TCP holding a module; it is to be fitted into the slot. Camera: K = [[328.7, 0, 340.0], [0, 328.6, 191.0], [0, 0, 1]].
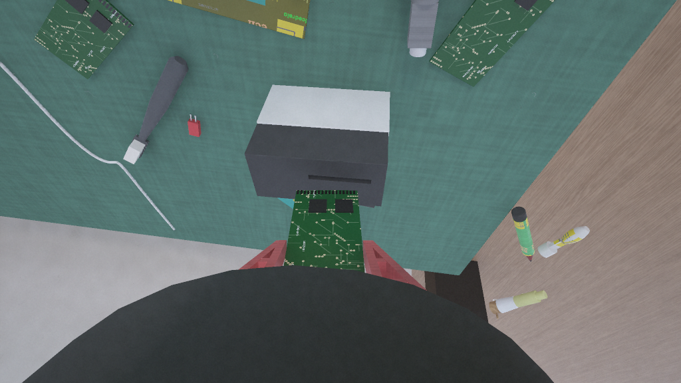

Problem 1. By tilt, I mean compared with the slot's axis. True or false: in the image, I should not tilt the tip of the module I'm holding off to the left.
True
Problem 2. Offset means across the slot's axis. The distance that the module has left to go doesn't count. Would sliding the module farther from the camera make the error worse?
Yes
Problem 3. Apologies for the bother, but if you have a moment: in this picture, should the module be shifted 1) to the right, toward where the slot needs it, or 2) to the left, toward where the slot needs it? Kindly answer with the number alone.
1
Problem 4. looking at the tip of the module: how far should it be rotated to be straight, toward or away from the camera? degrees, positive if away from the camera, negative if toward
-15°
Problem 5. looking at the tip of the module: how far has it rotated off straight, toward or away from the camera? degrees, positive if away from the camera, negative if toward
+15°
